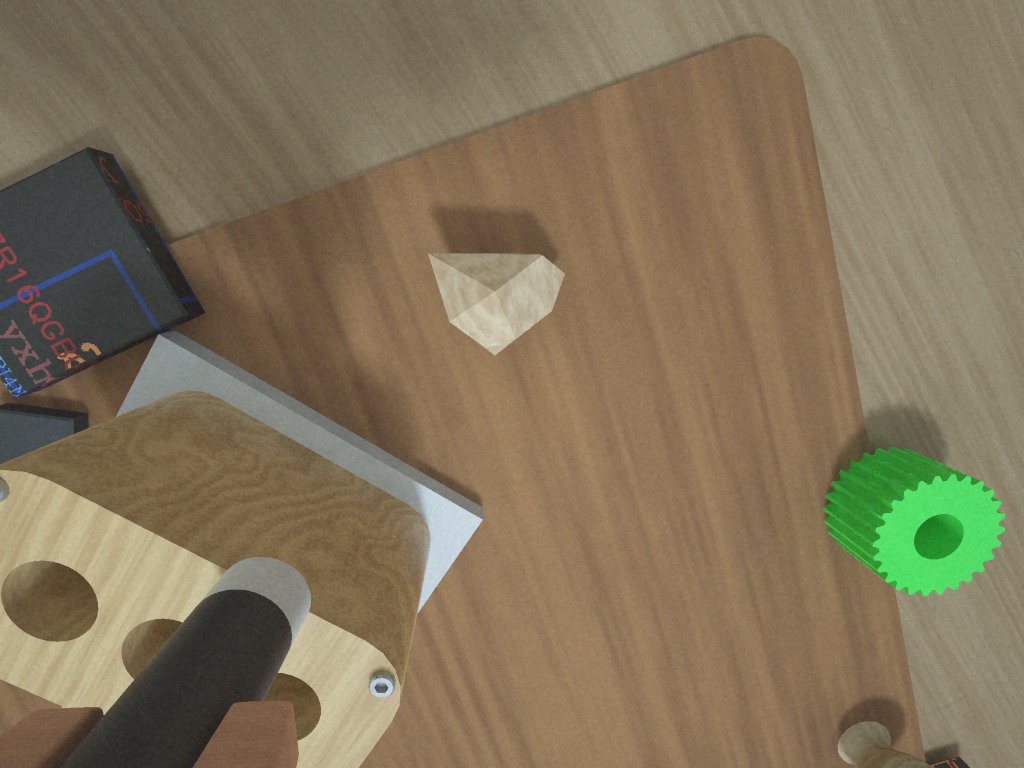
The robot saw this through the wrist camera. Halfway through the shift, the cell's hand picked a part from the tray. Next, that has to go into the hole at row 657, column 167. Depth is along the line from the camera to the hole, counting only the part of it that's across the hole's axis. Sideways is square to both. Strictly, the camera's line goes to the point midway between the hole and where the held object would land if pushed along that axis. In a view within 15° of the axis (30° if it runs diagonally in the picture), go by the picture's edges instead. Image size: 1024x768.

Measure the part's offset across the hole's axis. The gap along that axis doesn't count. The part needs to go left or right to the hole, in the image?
Left
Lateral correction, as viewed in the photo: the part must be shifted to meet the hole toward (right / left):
Left
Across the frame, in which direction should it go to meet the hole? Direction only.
left
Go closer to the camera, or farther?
Farther.
